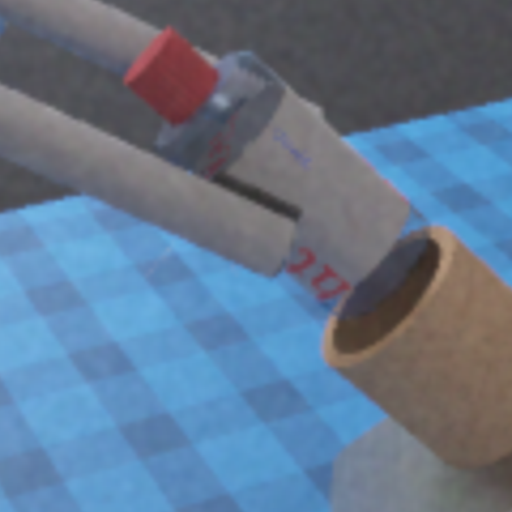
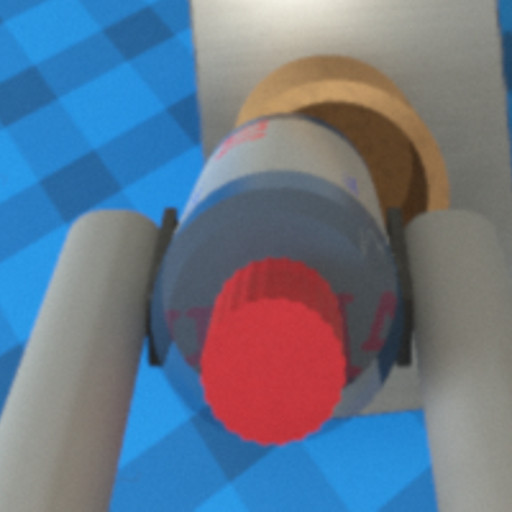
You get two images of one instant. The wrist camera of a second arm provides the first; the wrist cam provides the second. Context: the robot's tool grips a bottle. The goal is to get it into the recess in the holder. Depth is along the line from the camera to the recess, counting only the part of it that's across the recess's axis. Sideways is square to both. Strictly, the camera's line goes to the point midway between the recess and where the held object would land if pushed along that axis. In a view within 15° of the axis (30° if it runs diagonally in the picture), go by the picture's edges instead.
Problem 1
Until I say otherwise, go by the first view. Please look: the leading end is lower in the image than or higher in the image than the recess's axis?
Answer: Higher
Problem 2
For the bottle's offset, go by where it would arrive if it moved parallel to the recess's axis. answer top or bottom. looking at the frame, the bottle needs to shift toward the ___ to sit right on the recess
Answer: bottom
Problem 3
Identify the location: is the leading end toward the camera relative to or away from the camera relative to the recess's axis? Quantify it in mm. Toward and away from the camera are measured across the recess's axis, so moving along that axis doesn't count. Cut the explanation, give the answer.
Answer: Away, 6.4 mm
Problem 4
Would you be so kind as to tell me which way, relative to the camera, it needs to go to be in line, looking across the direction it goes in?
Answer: Toward the camera
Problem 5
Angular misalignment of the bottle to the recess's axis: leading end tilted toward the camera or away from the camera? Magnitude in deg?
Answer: Toward, 1°
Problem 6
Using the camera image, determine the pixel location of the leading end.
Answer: [385, 273]
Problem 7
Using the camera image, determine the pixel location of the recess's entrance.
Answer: [384, 295]
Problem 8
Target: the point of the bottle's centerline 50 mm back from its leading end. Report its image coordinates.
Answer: [199, 103]
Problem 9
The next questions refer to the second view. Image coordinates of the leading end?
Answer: [286, 197]
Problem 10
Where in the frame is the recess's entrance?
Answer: [334, 195]
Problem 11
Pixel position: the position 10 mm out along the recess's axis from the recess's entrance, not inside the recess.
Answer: [337, 213]
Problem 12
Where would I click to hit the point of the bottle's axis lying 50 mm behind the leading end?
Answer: [277, 318]
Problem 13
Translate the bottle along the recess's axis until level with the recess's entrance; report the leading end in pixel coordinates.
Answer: [286, 197]
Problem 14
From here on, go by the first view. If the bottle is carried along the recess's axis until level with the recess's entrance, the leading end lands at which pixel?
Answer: [386, 274]
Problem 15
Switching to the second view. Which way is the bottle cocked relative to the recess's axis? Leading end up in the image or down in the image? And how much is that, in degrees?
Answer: 0°
